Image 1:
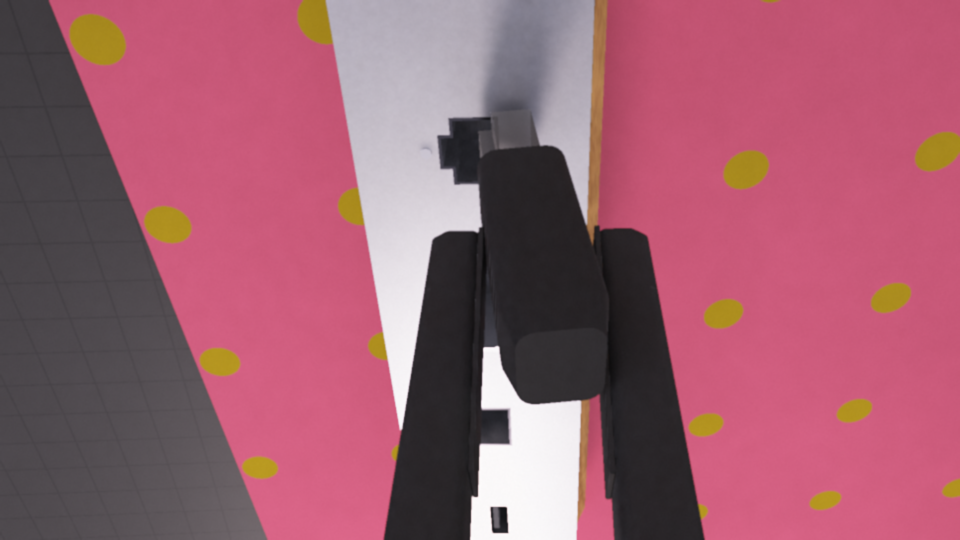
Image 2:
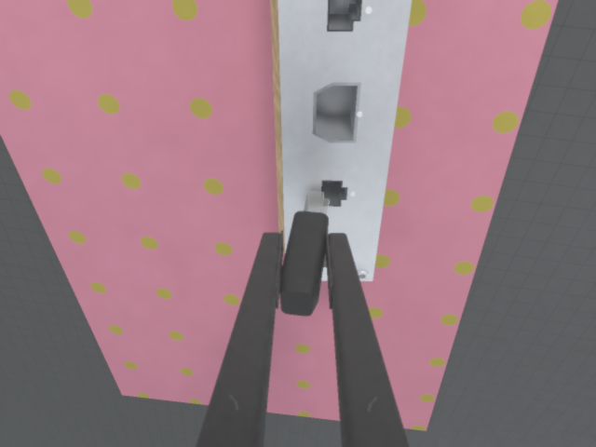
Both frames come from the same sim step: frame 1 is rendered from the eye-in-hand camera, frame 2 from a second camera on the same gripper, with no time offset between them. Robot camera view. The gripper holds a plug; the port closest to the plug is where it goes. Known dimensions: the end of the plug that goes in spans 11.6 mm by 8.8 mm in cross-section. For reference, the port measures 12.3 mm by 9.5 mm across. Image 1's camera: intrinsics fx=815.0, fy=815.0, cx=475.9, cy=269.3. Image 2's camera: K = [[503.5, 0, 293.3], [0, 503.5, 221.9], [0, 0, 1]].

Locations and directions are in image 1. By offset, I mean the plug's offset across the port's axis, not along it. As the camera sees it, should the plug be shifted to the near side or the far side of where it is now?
the far side
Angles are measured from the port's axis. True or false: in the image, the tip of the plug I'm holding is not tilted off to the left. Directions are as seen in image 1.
False
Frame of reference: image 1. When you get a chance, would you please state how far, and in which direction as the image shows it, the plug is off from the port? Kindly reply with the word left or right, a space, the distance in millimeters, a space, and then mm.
right 6 mm
